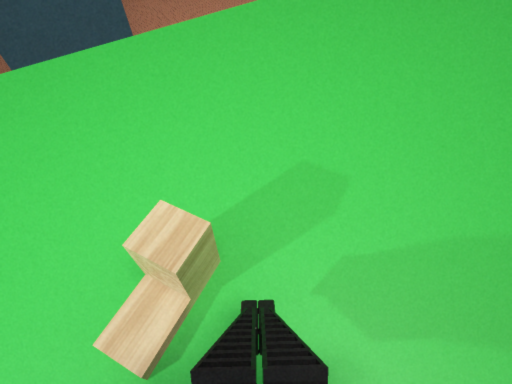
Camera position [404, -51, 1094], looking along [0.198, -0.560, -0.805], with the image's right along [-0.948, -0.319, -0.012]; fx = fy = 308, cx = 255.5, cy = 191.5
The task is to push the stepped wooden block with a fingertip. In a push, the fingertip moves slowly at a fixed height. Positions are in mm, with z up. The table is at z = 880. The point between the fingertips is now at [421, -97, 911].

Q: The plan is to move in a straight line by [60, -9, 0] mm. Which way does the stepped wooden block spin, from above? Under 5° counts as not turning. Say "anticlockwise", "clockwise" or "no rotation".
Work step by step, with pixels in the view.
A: The push goes from [258, 312] to [172, 266].
In the view, it goes mostly left.
The center of mass is at [170, 269]. Projected to the push's height, it's at [167, 264].
The push's line passes through the center of mass.
Pushing left, through the center of mass, slides it with almost no turn.
Answer: no rotation

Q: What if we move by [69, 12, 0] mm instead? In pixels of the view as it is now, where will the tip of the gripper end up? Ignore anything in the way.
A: [142, 293]

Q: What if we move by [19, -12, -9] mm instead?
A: [235, 287]
